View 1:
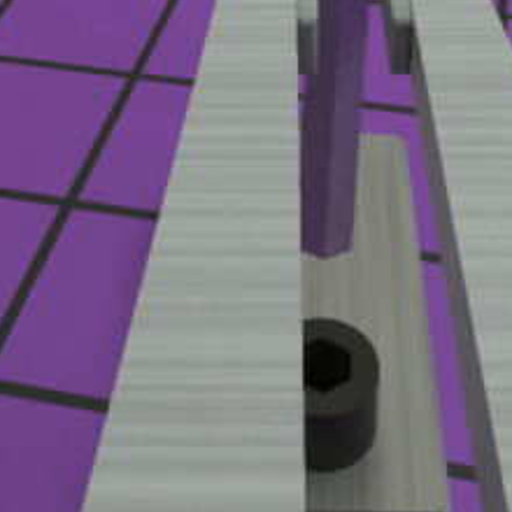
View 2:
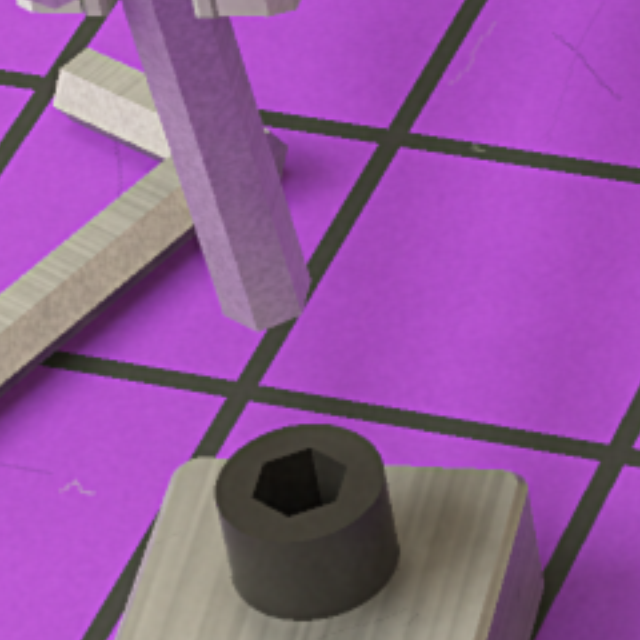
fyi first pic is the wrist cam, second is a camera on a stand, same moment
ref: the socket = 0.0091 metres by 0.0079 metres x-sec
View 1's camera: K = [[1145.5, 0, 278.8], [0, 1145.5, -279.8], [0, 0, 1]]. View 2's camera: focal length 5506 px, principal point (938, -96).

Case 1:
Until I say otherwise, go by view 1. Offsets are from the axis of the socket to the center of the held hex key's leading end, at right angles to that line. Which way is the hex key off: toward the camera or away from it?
Toward the camera, 1 mm.

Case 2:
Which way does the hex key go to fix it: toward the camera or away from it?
Away from the camera, 1 mm.

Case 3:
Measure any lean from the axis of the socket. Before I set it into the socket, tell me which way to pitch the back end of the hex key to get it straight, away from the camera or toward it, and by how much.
Toward the camera by 6°

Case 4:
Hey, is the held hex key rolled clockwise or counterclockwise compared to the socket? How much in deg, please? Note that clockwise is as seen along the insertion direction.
Counterclockwise, 1°

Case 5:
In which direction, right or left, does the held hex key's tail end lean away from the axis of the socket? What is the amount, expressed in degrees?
Right, 2°

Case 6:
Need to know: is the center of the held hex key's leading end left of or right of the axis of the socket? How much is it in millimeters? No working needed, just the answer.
0 mm
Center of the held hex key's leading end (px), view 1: (322, 241)
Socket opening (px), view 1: (322, 364)
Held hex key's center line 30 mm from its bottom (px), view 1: (336, 28)
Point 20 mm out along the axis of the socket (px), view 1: (324, 246)
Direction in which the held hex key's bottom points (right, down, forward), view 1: [-0.05, 0.97, 0.23]
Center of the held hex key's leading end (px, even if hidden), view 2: (268, 301)
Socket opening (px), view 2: (299, 482)
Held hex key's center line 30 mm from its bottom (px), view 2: (192, 62)
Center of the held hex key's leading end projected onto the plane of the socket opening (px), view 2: (303, 477)
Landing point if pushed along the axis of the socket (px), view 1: (320, 368)

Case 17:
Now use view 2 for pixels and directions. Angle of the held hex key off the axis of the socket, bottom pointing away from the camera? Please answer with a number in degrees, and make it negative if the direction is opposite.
5
